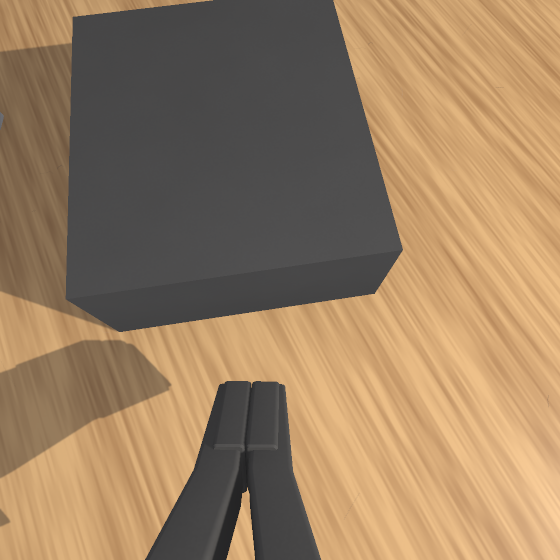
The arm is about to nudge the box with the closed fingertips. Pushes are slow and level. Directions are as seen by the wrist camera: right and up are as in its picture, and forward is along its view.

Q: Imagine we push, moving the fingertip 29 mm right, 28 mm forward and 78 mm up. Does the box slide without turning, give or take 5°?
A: No.
